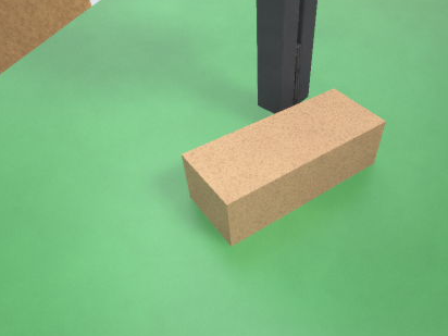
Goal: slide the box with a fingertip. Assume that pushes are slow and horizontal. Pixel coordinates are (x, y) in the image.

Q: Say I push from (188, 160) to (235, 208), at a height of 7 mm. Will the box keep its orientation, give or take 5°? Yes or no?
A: No
